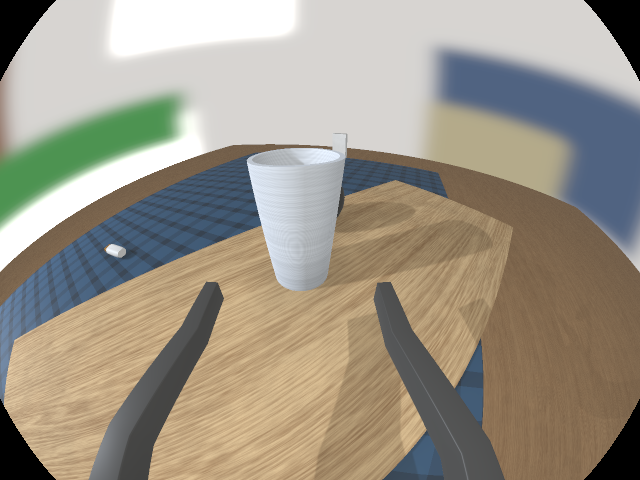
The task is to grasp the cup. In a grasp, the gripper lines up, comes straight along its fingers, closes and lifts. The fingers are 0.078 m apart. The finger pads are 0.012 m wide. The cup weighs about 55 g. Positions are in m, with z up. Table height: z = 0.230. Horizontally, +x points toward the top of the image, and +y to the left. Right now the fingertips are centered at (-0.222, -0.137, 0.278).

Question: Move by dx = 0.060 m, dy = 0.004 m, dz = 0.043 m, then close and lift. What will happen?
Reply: It's held firmly, and lifts cleanly.

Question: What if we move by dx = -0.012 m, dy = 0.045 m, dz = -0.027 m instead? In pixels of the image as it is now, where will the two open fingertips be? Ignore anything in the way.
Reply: (166, 327) and (286, 340)

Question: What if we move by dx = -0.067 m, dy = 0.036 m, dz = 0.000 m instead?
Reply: (112, 389) and (292, 438)

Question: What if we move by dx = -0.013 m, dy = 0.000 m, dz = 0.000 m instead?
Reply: (212, 309) and (380, 311)

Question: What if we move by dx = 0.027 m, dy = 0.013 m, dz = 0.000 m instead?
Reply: (217, 258) and (345, 258)

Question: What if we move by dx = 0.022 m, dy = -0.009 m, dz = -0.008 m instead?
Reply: (249, 274) and (380, 273)

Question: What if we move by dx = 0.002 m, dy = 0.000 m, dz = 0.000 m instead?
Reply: (222, 288) and (374, 289)
